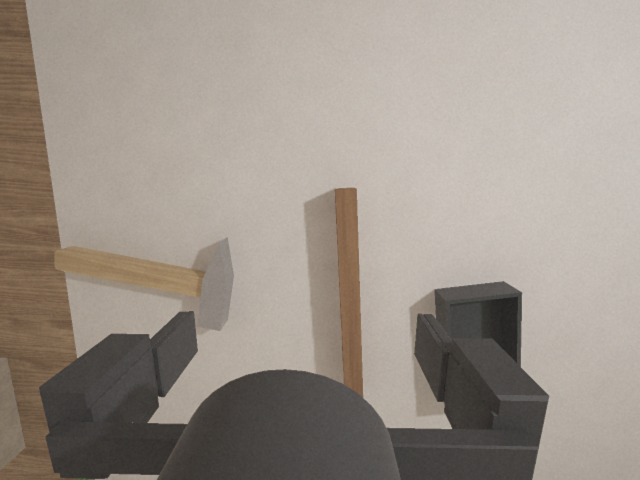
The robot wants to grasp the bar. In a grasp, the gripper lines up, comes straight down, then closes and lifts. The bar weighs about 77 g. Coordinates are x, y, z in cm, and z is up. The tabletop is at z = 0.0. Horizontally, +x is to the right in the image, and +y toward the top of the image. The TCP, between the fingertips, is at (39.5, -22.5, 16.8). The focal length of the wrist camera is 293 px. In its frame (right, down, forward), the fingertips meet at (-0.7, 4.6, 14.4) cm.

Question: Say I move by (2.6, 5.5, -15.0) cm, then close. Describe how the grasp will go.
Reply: It's held firmly, and lifts cleanly.

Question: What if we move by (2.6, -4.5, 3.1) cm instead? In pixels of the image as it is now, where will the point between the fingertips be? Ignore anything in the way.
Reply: (363, 468)

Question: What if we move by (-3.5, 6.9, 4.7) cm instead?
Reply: (169, 201)

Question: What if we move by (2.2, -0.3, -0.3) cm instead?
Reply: (349, 335)

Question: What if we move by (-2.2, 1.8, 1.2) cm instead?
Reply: (252, 308)
